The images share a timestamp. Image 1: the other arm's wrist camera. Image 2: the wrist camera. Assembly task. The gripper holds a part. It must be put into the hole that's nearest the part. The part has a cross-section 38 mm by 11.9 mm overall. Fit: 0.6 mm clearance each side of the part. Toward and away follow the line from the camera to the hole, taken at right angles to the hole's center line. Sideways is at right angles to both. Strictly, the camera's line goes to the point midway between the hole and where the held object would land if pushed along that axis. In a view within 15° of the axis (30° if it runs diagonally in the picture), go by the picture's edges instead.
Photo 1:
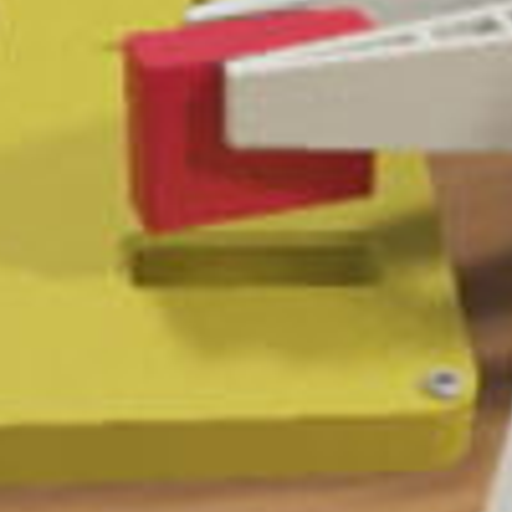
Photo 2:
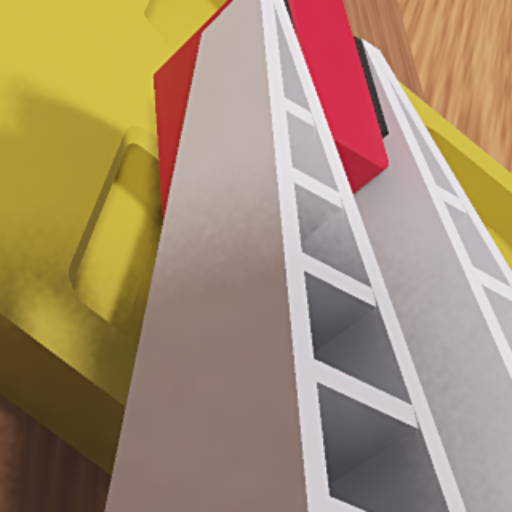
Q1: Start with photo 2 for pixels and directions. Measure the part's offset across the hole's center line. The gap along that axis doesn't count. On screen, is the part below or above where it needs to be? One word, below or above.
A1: above

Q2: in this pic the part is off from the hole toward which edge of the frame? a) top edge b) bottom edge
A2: a

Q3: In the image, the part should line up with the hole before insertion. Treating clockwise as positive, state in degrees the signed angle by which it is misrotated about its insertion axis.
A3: -18°

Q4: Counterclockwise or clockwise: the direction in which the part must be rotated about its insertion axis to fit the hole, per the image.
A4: clockwise

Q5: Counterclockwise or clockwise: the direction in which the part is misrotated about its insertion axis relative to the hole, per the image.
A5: counterclockwise
